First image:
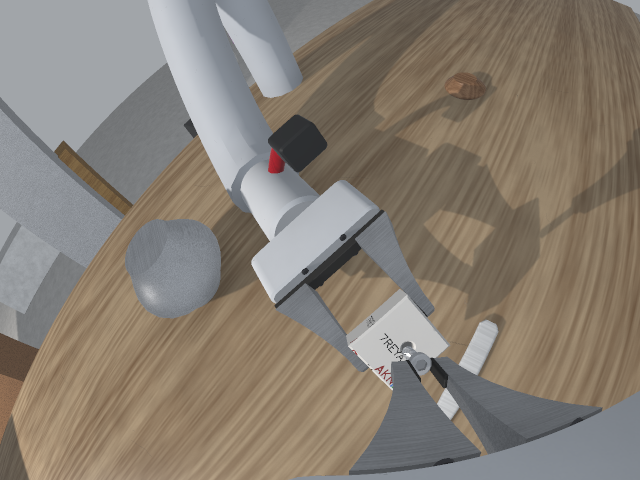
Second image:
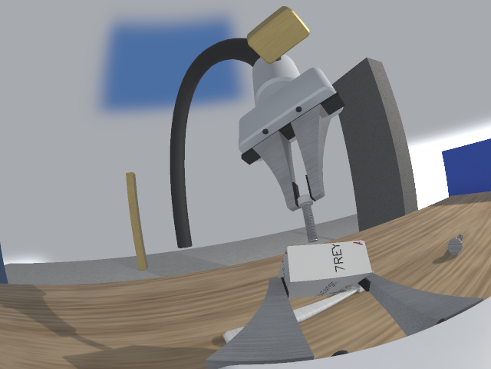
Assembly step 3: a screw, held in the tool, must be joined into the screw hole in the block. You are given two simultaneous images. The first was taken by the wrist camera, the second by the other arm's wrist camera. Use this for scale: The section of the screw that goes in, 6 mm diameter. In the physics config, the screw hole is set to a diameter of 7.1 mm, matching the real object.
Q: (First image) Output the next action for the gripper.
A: Tilt the screw's back end 3 deg right and 10 deg down in the image, pivoting on its tip. Shift the screw 3.1 mm right and 2.1 mm down in the image. Then push it straight in.
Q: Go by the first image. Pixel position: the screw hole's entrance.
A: (408, 348)
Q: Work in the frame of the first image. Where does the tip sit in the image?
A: (407, 351)
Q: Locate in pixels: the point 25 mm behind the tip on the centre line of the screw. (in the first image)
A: (419, 363)
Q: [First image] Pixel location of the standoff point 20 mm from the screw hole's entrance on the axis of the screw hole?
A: (418, 362)
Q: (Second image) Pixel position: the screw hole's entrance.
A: (312, 259)
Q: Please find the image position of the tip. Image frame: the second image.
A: (313, 241)
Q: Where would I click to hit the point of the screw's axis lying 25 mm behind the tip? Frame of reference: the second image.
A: (305, 202)
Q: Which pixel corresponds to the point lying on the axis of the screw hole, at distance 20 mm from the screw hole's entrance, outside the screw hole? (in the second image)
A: (308, 229)
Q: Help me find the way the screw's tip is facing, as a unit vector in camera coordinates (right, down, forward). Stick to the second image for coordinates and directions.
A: [0.09, 0.87, -0.49]
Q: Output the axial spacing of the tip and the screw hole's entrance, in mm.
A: 10.1 mm
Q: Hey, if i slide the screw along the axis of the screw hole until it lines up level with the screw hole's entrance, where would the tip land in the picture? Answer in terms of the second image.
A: (315, 257)
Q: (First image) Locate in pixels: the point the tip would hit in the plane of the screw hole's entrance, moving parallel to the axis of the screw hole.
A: (402, 344)
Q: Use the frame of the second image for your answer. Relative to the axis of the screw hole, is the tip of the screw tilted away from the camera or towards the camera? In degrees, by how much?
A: away, 11 deg
